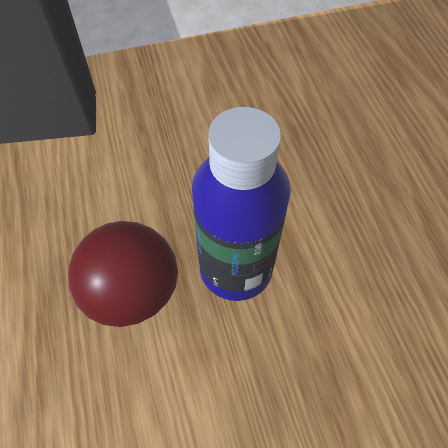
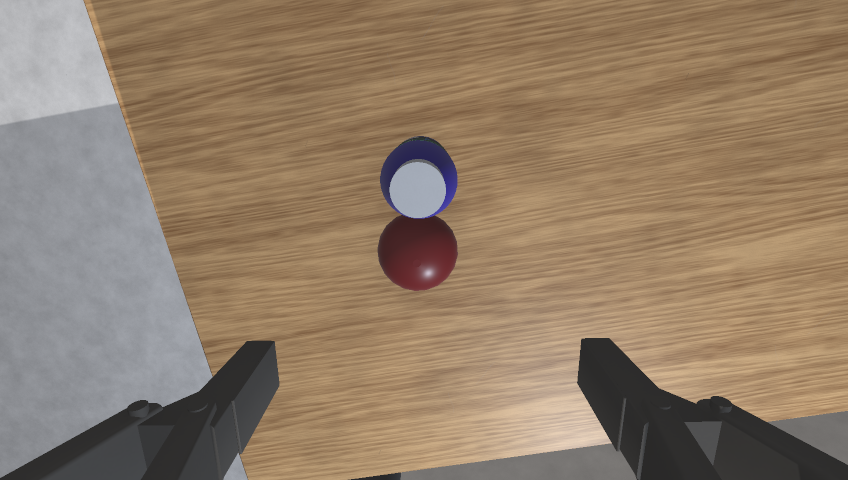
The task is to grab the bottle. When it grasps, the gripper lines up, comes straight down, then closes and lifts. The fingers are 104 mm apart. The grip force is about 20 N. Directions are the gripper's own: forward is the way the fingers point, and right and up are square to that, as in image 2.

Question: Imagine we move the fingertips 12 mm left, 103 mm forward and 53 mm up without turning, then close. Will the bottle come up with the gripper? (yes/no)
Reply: yes
